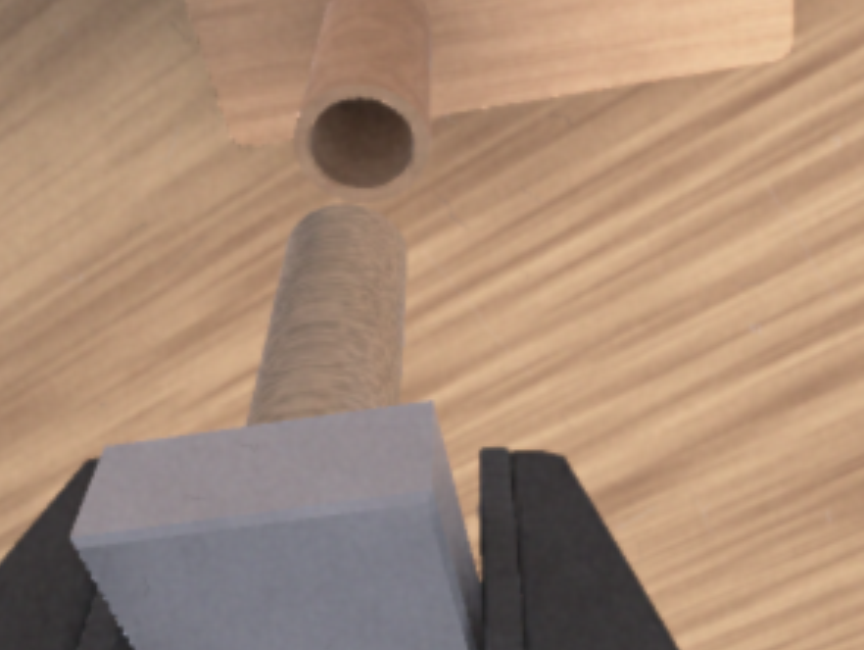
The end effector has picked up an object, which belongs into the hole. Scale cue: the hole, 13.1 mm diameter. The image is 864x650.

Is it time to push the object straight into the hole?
Yes. It's lined up and straight, so push it straight in.
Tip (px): (347, 254)
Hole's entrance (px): (361, 145)
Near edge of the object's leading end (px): (353, 204)
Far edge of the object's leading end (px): (340, 301)
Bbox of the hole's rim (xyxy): [309, 99, 413, 189]
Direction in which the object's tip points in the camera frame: [-0.01, -0.51, 0.86]
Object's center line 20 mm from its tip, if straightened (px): (328, 390)
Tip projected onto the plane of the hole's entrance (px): (361, 145)
